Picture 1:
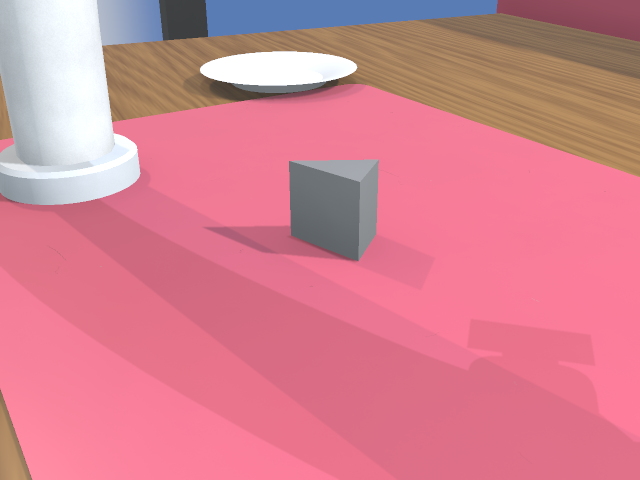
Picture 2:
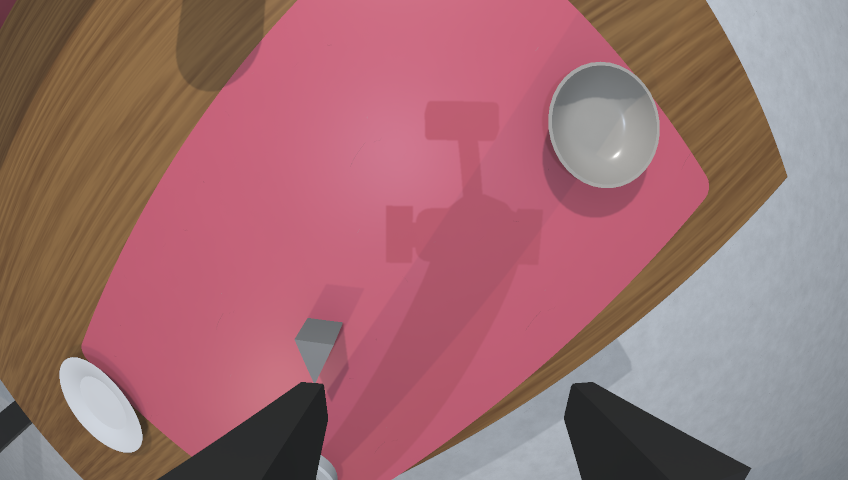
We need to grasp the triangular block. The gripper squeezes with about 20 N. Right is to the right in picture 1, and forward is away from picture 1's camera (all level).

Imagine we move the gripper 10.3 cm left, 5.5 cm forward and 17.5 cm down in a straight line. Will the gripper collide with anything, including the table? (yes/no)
no
